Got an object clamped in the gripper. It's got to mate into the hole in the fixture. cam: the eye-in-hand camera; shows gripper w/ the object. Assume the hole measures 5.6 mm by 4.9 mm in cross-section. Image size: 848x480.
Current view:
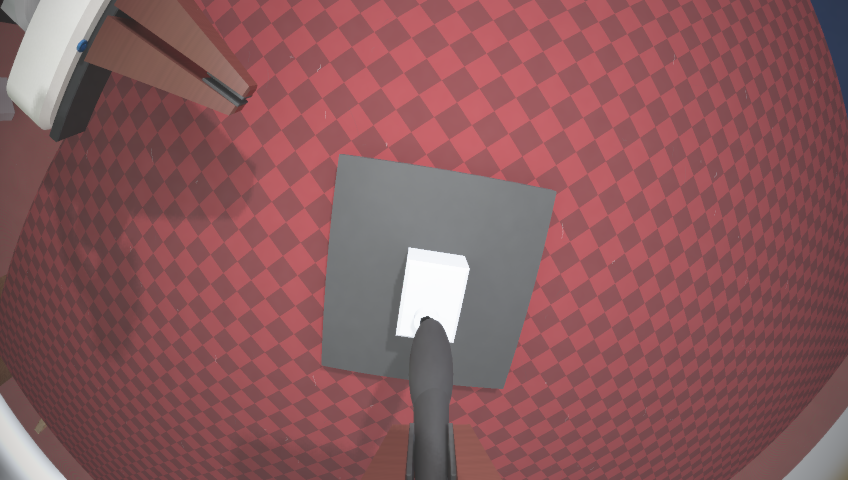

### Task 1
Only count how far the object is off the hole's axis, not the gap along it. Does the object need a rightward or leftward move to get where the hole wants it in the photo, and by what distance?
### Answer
Leftward, 1.7 mm

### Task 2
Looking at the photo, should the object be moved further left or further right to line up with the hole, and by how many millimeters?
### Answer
Further left, 1.7 mm

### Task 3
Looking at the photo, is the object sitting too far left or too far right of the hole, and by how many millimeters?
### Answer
Too far right, 1.7 mm
